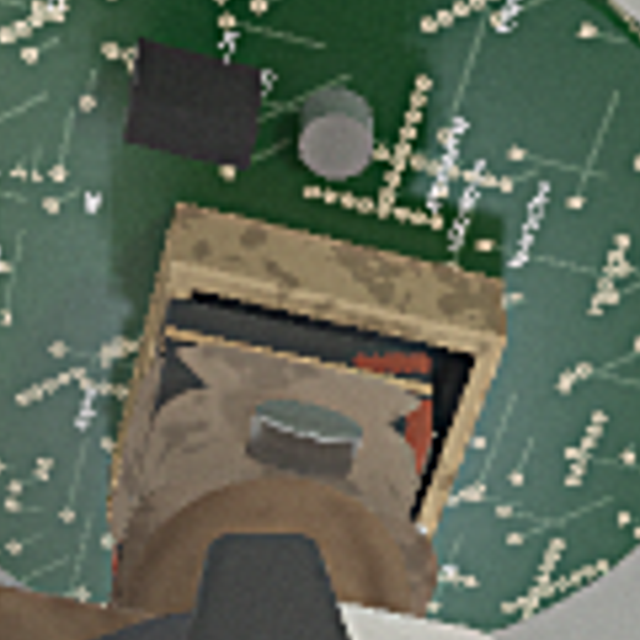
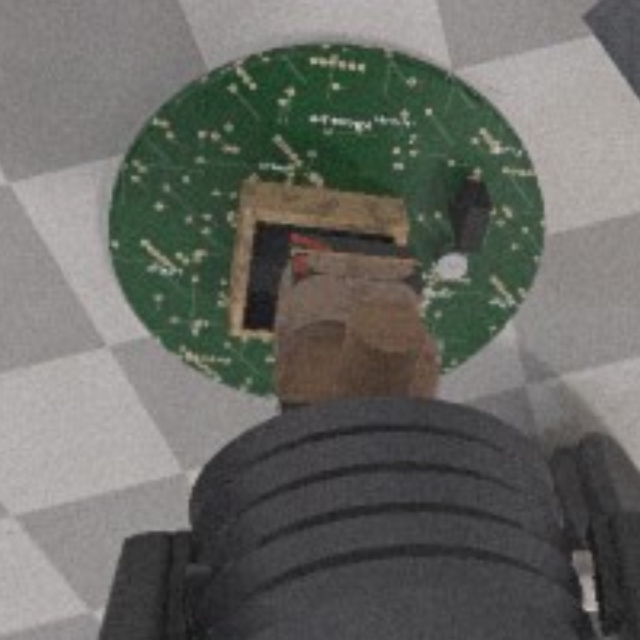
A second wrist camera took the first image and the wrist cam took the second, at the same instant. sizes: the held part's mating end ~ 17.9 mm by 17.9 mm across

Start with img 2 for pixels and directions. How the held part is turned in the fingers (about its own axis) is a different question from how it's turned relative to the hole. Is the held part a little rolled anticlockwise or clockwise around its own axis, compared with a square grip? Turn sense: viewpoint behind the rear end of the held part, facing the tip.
Clockwise
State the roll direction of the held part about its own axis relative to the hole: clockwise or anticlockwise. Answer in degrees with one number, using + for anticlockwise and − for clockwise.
0
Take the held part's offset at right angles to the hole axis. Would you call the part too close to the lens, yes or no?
Yes
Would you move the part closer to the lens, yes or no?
No
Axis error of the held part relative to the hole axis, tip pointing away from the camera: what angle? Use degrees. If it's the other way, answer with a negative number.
0
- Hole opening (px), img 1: (301, 435)
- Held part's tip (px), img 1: (270, 422)
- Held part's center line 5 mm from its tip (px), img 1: (269, 468)
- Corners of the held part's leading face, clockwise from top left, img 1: (174, 297), (421, 352), (358, 537), (126, 490)
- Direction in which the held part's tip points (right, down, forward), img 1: [-0.06, -0.74, 0.67]
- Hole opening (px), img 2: (317, 283)
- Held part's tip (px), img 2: (344, 286)
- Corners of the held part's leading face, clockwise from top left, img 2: (293, 233), (411, 245), (390, 334), (279, 325)
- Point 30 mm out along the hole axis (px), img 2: (334, 425)
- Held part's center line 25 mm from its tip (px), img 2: (361, 404)
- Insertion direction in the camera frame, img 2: [-0.20, -0.76, 0.62]
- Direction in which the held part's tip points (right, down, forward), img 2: [-0.20, -0.76, 0.62]
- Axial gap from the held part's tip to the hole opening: 3.6 mm
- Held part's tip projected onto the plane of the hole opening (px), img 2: (342, 270)
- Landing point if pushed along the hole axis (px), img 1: (271, 390)
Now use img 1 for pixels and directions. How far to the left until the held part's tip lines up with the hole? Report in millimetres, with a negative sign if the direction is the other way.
-2.2
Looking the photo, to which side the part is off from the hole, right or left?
Left
